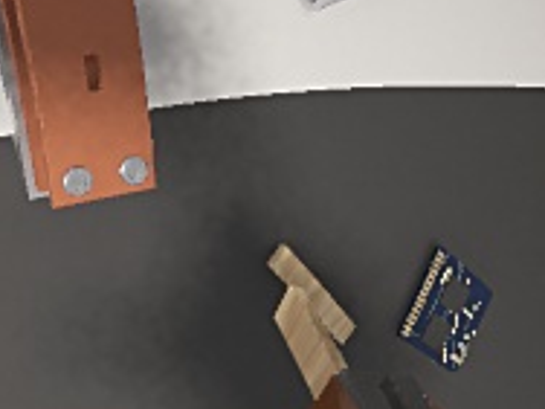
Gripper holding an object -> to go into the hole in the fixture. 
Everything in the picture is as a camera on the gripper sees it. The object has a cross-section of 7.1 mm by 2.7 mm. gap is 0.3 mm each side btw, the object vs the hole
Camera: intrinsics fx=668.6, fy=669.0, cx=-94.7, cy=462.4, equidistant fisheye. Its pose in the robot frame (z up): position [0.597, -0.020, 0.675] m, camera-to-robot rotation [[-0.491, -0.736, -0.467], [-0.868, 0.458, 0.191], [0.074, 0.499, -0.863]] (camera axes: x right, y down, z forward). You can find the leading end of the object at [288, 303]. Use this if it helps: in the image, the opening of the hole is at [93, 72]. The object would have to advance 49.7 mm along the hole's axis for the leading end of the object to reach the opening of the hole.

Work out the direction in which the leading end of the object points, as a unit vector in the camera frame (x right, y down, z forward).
[0.01, -0.80, 0.60]

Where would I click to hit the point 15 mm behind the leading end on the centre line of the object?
[323, 369]

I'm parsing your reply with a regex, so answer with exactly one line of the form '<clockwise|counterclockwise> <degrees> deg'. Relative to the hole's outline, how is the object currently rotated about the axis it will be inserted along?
clockwise 14 deg

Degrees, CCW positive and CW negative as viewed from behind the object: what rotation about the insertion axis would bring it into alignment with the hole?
14°

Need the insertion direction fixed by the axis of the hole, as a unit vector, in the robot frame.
[0.18, -0.05, -0.98]

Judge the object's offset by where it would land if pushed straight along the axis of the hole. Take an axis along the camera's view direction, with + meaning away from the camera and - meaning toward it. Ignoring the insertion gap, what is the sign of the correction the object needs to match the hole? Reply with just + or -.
-

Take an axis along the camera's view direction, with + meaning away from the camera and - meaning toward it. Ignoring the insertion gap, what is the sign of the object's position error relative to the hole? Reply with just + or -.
+

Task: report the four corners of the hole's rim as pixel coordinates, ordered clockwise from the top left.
[83, 55], [98, 53], [104, 89], [88, 92]

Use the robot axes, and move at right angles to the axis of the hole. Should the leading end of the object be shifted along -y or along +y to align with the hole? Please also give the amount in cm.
+y, 0.42 cm

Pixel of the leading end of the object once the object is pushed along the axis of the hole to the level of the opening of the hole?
[160, 198]

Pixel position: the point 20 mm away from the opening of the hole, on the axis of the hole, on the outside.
[136, 89]

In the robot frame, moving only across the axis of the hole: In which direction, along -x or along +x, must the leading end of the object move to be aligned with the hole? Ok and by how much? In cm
+x, 3.19 cm

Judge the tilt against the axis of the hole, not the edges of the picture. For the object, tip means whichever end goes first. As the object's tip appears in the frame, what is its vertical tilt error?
Tip tilted up

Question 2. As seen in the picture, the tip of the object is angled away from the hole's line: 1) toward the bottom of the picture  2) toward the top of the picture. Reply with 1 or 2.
2

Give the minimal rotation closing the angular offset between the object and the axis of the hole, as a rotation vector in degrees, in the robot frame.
[12, 8, 2]

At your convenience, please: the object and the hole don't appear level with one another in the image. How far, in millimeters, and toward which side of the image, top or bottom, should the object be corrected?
Toward the top, 16.5 mm

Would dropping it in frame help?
No

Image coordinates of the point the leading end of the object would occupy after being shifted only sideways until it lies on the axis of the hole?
[225, 129]
